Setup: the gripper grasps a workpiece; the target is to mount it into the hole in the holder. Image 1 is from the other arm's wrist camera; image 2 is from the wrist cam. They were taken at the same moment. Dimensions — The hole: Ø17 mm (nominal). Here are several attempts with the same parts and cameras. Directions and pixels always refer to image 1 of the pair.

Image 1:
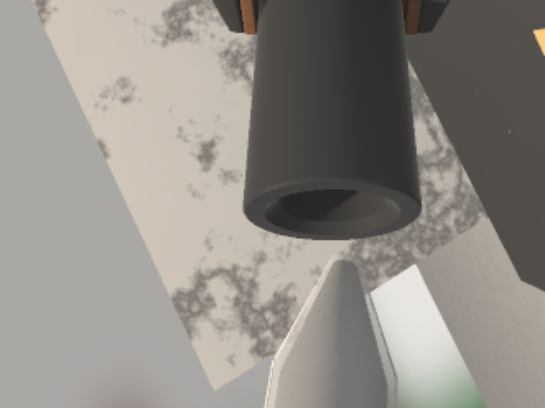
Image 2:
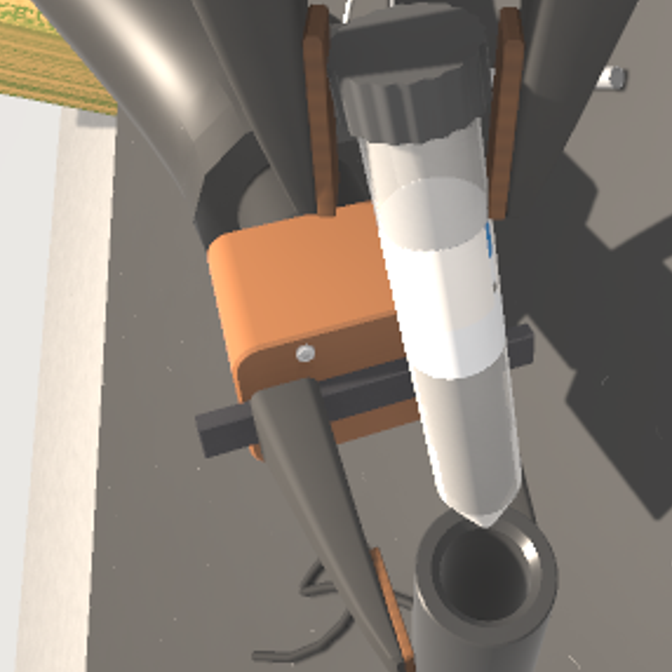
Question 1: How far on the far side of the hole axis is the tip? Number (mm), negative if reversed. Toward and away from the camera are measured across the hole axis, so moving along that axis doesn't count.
-5.7
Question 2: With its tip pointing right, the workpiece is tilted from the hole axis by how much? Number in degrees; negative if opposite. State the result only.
7
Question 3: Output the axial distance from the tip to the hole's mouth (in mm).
7.9 mm

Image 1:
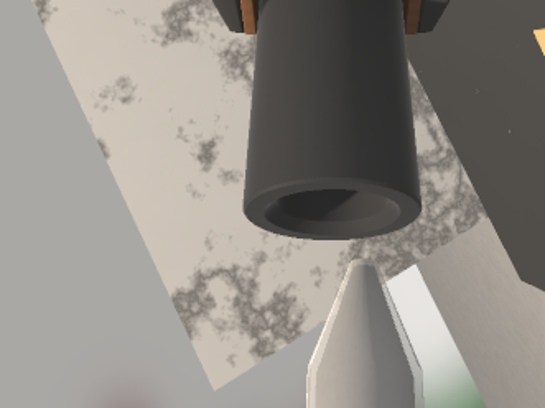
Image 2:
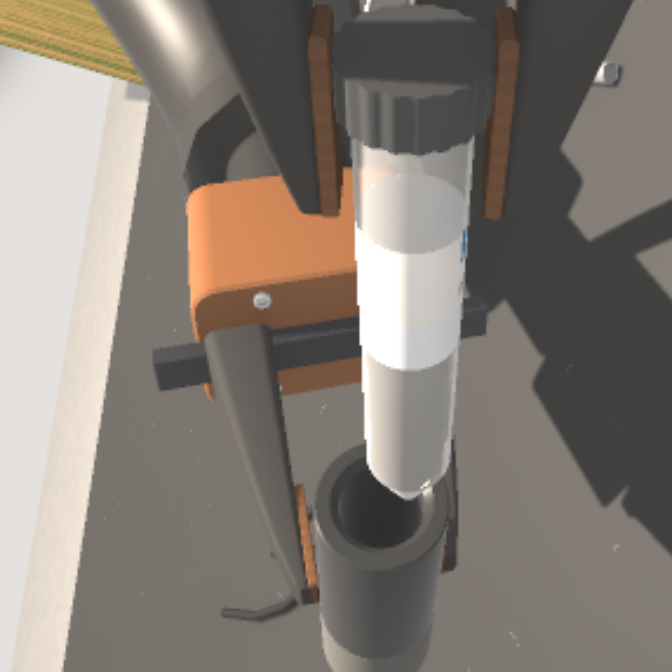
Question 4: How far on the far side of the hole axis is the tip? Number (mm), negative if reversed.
2.1
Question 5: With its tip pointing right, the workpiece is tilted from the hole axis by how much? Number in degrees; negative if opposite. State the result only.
2
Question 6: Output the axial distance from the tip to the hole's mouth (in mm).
6.3 mm

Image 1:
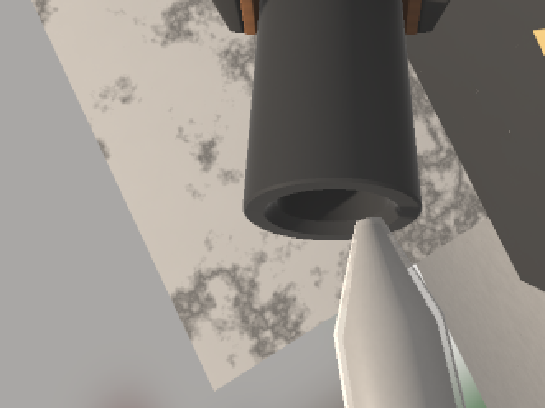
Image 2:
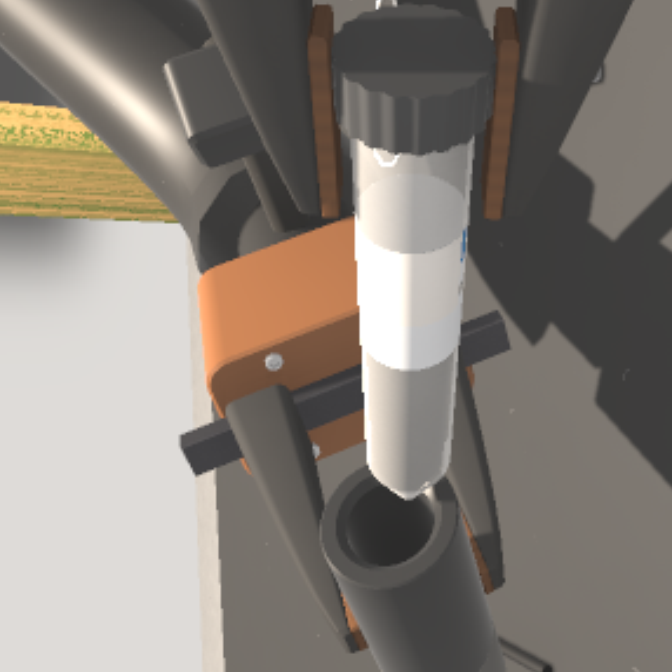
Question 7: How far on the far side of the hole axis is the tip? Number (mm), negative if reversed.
-2.5
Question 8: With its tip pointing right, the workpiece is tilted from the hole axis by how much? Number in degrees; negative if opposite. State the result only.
-9
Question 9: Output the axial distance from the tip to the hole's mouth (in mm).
1.7 mm

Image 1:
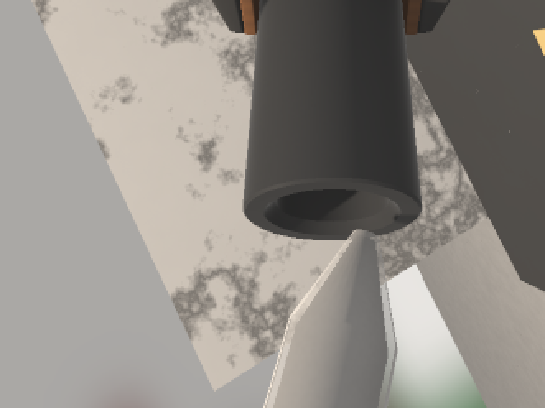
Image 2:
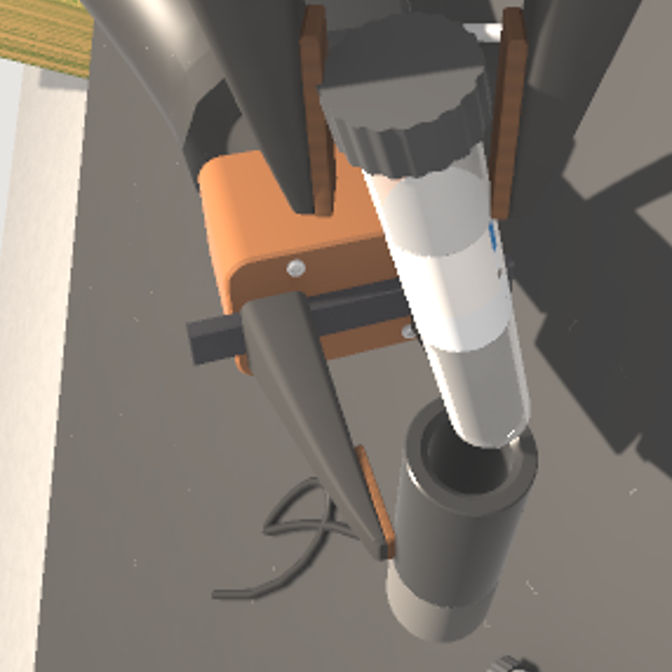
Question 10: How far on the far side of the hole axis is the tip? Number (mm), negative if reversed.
0.7
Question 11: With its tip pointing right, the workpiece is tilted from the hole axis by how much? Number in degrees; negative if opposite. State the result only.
16
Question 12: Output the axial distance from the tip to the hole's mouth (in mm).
2.8 mm

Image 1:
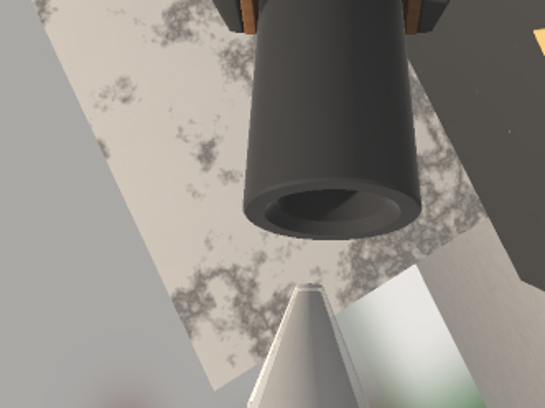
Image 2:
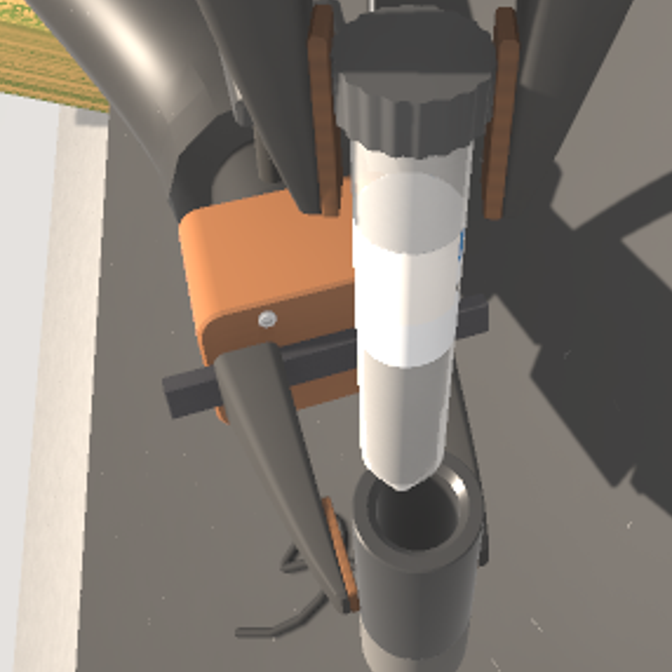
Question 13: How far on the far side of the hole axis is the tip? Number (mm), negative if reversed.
-0.5
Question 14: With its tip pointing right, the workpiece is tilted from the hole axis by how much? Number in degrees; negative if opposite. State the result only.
0
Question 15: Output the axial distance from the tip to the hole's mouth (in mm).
10.1 mm
